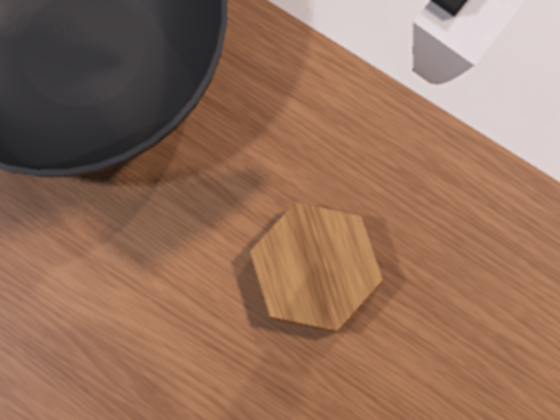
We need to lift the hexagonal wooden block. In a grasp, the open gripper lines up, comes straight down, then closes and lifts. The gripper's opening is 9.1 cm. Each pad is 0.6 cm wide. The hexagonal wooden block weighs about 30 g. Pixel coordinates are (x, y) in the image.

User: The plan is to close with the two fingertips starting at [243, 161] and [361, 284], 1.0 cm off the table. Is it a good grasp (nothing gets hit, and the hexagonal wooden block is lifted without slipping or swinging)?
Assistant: No.
